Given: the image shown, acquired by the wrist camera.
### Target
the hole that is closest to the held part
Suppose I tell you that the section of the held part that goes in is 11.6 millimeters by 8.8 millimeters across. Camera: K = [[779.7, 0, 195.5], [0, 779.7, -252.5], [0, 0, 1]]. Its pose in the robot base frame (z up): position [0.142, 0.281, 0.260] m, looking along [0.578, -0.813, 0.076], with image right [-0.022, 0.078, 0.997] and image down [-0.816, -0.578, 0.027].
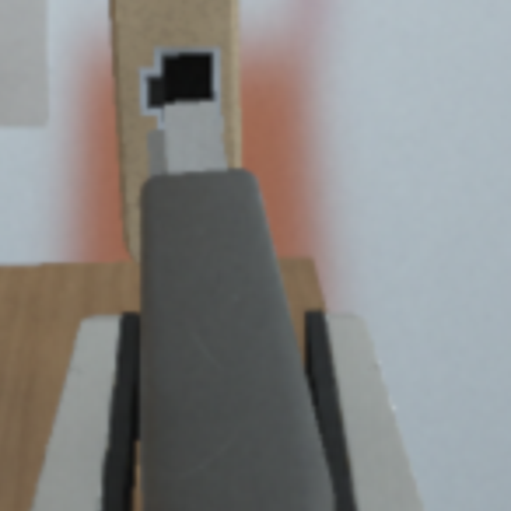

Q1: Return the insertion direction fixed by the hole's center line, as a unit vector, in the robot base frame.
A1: [0.76, -0.64, 0.08]
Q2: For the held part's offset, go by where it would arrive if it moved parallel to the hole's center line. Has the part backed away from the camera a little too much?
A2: Yes
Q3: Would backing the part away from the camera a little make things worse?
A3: Yes
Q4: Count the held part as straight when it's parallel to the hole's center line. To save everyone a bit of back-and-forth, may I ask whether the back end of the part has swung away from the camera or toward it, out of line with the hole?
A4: Toward
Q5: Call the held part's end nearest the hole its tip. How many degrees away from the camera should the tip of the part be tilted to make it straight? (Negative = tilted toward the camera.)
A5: -9°
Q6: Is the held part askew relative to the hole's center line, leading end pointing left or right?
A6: Left
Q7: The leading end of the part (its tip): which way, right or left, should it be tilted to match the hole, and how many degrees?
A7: Right, 5°
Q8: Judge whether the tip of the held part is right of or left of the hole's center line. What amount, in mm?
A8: Right, 0.5 mm
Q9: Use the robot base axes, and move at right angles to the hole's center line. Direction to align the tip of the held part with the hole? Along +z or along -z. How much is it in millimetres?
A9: -z, 0.6 mm
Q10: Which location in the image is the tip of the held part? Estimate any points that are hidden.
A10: (190, 144)
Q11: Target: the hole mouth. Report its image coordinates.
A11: (188, 91)
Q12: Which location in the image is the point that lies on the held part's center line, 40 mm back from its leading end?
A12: (226, 453)
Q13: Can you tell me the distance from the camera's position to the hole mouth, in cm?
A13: 11.9 cm
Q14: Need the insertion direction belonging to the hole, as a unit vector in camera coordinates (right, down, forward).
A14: [0.01, -0.25, 0.97]
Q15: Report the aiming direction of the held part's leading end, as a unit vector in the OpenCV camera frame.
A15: [-0.08, -0.10, 0.99]
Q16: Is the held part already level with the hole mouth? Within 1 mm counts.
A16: No
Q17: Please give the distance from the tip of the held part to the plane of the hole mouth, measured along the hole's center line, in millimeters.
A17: 8.8 mm
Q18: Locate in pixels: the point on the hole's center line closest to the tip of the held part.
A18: (186, 137)
